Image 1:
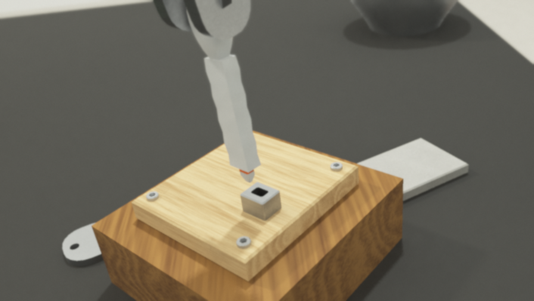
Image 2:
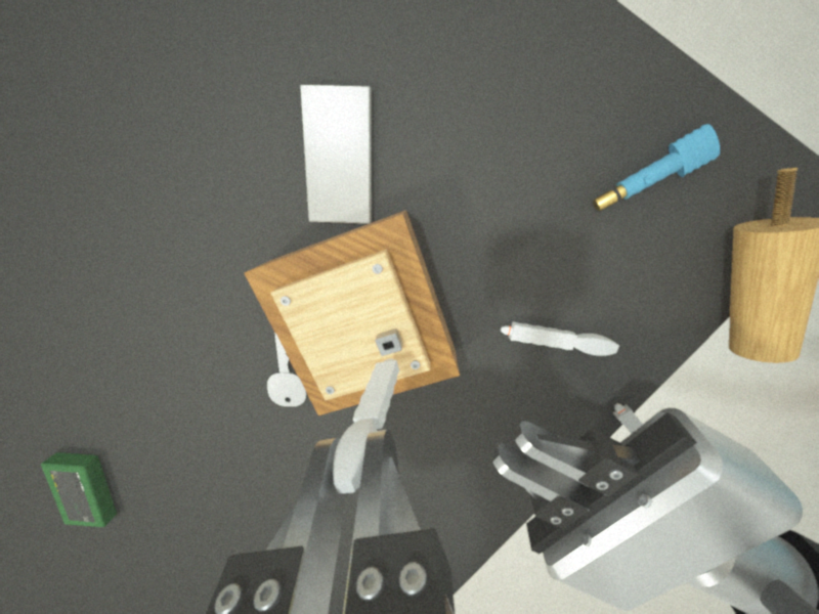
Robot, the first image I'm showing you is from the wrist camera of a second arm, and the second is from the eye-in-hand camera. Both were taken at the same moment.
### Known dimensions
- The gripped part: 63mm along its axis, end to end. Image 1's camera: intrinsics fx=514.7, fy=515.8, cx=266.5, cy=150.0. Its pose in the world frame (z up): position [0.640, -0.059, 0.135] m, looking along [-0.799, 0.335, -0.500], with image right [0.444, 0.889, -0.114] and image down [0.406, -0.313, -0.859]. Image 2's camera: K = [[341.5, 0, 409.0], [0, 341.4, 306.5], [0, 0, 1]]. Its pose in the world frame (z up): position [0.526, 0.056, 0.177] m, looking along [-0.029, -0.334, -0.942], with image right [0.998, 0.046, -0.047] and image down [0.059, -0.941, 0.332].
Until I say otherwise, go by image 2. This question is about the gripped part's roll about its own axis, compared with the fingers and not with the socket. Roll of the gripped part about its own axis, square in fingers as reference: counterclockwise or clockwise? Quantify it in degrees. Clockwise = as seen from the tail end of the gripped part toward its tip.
0°
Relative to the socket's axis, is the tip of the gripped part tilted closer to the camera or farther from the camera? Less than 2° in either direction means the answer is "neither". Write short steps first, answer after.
If it were straight, the gripped part would be seen about 29° from end-on
It's seen about 32° from end-on
Its tail end leans 32 - 29 = 3° farther from the camera, so its tip points closer to the camera
Answer: closer
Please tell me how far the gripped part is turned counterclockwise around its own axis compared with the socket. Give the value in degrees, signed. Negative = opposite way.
-6
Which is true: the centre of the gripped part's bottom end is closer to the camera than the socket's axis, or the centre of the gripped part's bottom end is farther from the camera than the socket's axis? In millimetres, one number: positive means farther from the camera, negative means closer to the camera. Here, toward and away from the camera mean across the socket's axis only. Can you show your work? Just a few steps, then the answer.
Image 2: tip at (390, 359), socket at (388, 345)
Image 1: tip at (249, 181), socket at (259, 191)
Let g be the gap along the axis, d the offset away from image 2's camera, and s the offset to the right in image 2
s ≈ 2.2 mm
In image 2 it looks 5.7 mm out along the axis: 0.45 g + 0.89 d - 0.01 s = 5.7
In image 1 it looks 3.7 mm out along the axis: 0.82 g - 0.11 d - 0.55 s = 3.7
Solving: g = 6.4 mm, d = 3.2 mm
Answer: +3.2
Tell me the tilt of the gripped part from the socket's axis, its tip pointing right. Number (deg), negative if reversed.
+4
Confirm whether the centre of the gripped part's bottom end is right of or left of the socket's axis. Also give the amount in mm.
right, 2.2 mm
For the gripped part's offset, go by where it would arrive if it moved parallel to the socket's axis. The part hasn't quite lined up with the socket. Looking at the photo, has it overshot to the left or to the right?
It has overshot to the right.
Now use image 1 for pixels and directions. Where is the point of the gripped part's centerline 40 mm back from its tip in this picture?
(219, 55)
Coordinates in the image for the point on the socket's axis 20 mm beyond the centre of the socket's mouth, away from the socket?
(251, 136)
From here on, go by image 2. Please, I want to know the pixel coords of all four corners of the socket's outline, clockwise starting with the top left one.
(381, 343), (392, 340), (394, 347), (384, 350)
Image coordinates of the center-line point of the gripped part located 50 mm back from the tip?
(358, 448)
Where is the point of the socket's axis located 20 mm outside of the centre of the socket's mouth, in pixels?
(382, 368)
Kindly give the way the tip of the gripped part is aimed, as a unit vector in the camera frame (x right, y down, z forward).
[0.13, -0.37, 0.92]
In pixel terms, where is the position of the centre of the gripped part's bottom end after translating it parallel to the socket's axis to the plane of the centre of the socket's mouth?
(391, 353)
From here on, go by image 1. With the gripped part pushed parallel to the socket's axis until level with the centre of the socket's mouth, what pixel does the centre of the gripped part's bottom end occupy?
(251, 198)
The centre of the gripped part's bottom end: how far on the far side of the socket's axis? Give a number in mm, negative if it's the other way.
-2.8
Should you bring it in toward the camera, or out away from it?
Out away from it
